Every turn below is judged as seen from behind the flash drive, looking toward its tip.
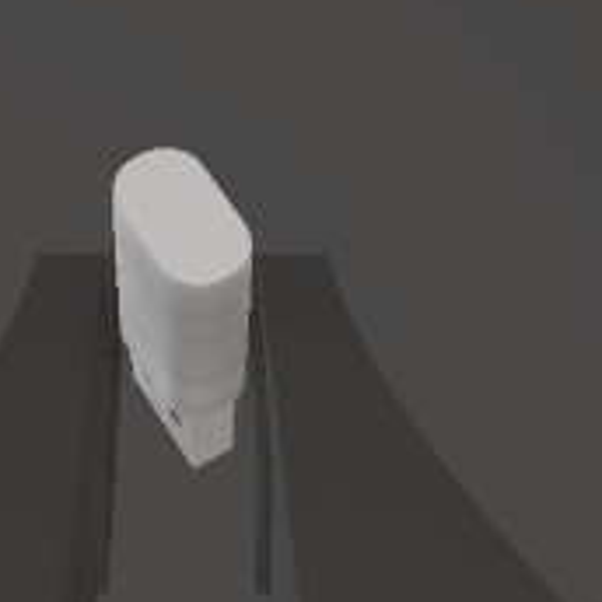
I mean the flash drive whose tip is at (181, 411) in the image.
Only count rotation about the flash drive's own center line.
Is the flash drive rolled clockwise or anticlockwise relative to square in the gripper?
anticlockwise
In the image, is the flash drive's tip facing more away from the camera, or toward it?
away
